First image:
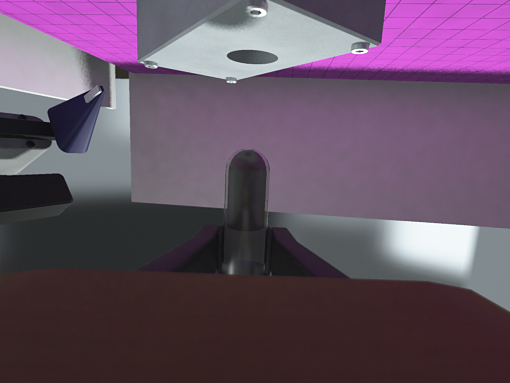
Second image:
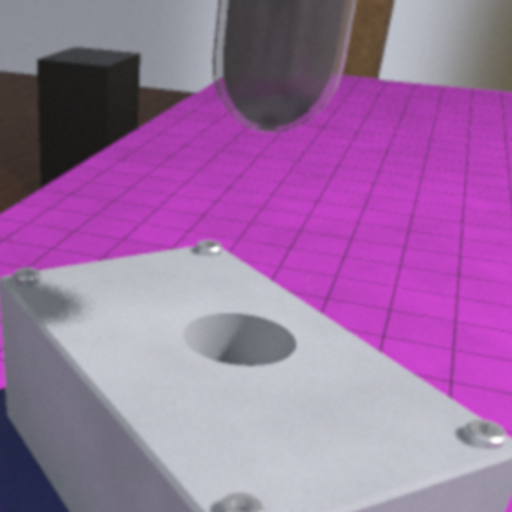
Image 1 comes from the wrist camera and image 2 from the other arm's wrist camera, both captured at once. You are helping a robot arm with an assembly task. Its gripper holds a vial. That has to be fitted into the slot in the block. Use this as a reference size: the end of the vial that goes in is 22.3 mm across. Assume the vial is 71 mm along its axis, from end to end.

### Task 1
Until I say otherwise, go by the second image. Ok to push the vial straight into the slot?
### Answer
Yes. It's lined up and straight, so push it straight in.
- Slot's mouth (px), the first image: [252, 57]
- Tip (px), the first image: [248, 148]
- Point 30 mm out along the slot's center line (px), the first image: [249, 123]
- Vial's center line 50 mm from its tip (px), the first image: [244, 245]
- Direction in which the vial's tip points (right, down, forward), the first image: [0.04, -0.98, -0.17]
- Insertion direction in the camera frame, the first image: [0.05, -0.98, -0.17]
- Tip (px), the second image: [267, 129]
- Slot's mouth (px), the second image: [239, 337]
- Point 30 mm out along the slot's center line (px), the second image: [258, 195]
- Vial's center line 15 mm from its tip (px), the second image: [280, 36]
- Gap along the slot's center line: 41.8 mm
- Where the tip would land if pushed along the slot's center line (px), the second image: [239, 337]
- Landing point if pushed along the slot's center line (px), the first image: [252, 57]
